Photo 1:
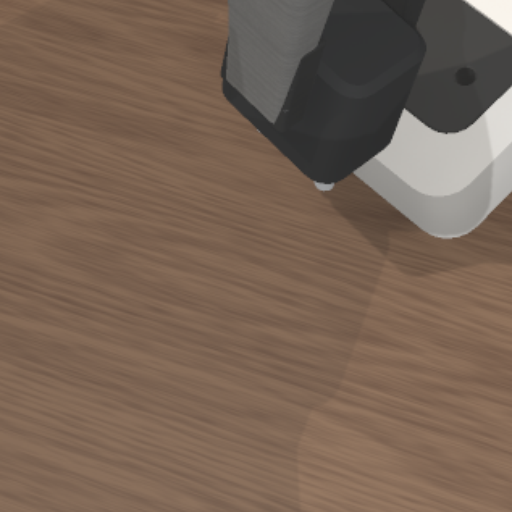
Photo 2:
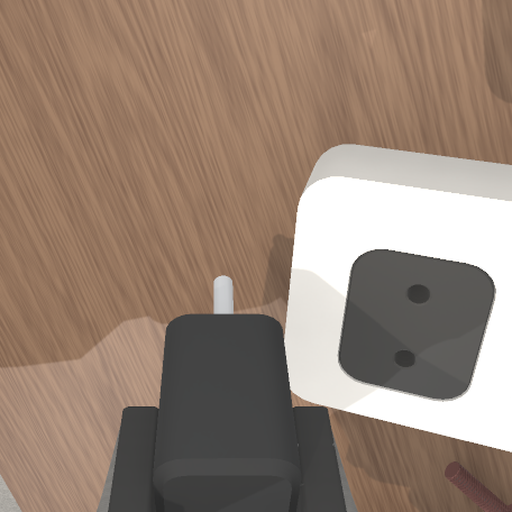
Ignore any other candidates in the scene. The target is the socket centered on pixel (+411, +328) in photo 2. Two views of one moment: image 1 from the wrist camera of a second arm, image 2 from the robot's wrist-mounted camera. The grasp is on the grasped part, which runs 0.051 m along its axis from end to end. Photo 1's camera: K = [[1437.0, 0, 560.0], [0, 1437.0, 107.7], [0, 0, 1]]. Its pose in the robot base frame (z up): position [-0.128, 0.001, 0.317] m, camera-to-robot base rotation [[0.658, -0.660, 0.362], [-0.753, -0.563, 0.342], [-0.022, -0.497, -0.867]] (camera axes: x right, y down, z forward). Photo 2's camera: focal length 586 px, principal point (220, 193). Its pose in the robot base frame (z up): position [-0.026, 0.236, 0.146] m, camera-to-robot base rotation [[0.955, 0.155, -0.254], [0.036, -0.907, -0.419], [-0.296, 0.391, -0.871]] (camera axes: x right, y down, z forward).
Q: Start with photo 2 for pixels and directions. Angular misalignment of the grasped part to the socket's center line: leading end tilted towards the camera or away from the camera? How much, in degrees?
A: towards, 8°

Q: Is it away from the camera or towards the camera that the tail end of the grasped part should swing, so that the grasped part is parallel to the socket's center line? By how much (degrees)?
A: towards, 8°

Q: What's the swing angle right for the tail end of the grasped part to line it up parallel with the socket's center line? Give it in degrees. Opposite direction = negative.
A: -19
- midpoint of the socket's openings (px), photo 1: (436, 53)
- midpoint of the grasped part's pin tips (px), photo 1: (294, 155)
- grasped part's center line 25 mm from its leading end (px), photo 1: (314, 91)
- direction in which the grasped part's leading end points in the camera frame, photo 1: [-0.31, 0.57, 0.76]
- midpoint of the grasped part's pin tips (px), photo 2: (222, 310)
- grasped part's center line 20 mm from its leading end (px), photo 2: (223, 378)
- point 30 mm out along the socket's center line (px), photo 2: (409, 419)
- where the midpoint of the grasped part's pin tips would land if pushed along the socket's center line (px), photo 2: (233, 288)
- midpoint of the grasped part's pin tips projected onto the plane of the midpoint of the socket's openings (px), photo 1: (302, 175)

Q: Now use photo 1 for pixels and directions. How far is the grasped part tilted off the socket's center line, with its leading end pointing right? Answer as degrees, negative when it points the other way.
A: -20
